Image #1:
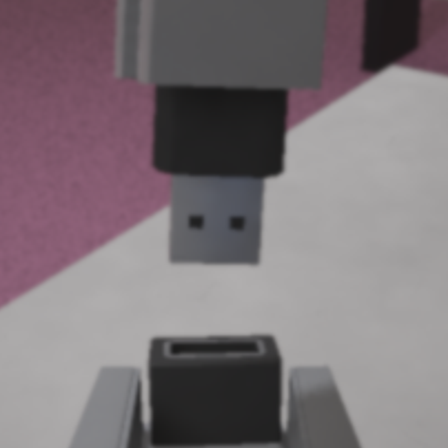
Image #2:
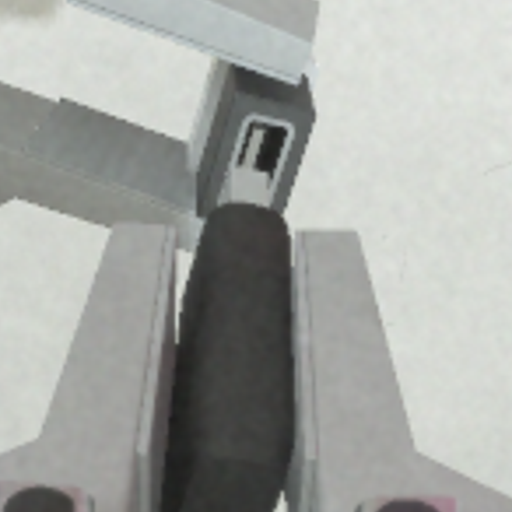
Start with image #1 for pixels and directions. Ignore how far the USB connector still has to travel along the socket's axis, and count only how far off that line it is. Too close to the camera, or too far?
Too close.

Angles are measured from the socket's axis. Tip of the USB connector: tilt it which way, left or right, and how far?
3° to the right

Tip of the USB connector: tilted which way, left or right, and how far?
3° to the left
